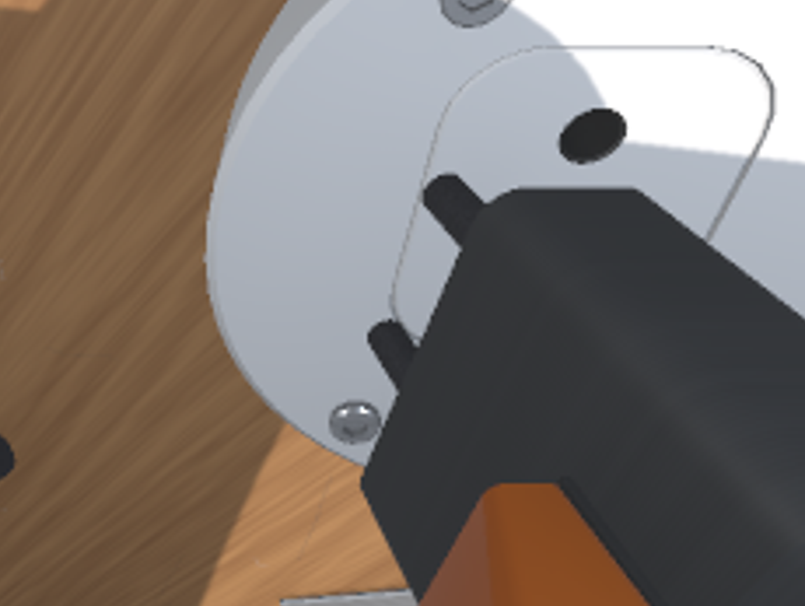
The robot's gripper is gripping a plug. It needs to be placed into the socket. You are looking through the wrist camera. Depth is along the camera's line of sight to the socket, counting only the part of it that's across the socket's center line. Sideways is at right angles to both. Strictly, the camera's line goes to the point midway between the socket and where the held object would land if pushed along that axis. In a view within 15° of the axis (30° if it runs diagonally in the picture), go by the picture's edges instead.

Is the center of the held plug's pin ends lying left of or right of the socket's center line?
Left

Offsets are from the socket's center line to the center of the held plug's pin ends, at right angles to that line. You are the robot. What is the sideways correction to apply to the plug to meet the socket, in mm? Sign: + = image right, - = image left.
+15 mm

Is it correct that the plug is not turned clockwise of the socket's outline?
No

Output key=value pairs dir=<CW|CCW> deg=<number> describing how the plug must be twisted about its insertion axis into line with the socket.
dir=CCW deg=5.6

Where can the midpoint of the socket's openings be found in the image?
(558, 220)

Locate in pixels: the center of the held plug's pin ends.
(410, 265)

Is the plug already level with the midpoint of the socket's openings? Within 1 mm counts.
Yes

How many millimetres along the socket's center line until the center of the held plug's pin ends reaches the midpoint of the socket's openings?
1 mm

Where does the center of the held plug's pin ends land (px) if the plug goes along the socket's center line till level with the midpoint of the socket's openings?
(409, 261)
